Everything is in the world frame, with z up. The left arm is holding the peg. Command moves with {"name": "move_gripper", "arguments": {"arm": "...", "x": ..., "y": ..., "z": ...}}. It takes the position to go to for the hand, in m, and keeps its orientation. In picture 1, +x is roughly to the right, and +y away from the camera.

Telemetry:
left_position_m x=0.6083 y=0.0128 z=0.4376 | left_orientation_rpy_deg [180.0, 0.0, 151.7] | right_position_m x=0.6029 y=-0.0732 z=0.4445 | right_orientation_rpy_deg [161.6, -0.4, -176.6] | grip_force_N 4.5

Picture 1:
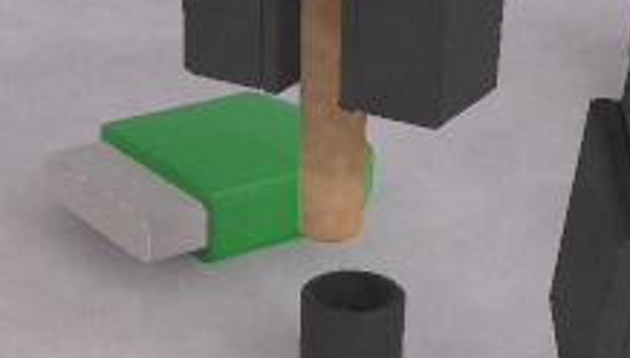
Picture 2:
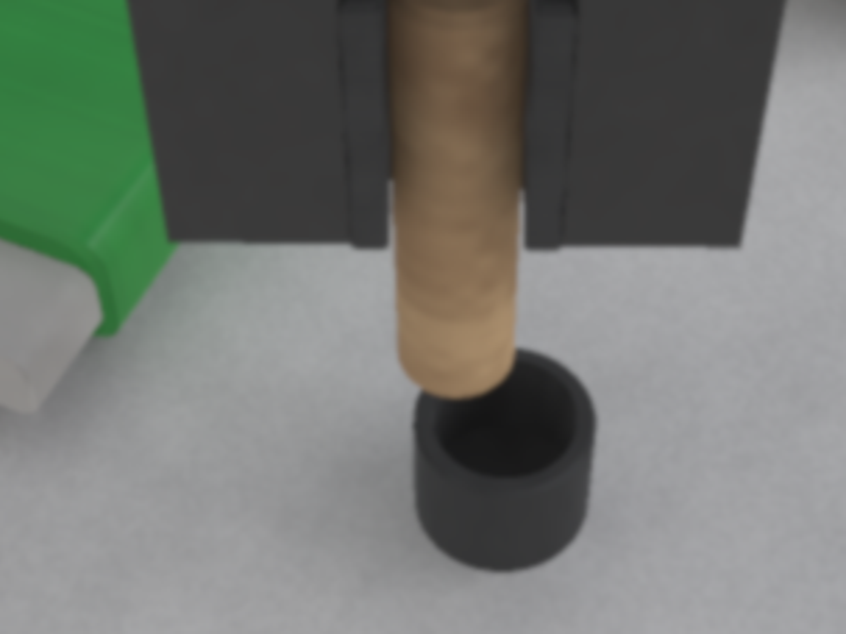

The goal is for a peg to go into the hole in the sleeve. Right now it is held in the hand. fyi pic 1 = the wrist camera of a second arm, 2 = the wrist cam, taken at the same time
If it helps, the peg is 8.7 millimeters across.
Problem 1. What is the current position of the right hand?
x=0.6029 y=-0.0732 z=0.4445
